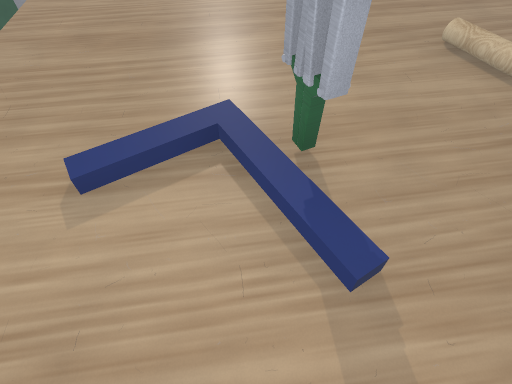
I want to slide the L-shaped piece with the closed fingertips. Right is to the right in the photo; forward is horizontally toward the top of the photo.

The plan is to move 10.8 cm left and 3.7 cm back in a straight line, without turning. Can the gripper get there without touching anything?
No.
